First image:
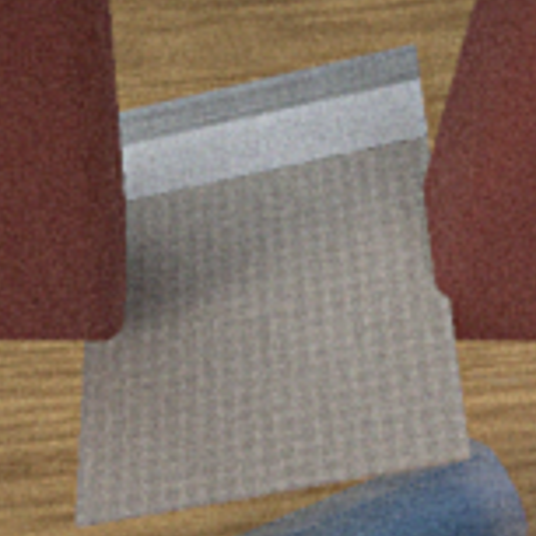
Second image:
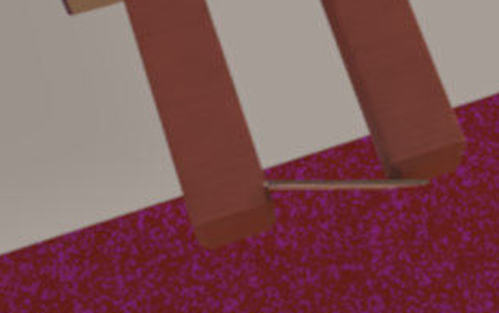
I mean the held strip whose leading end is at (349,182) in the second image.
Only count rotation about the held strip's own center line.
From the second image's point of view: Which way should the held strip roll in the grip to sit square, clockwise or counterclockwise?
counterclockwise
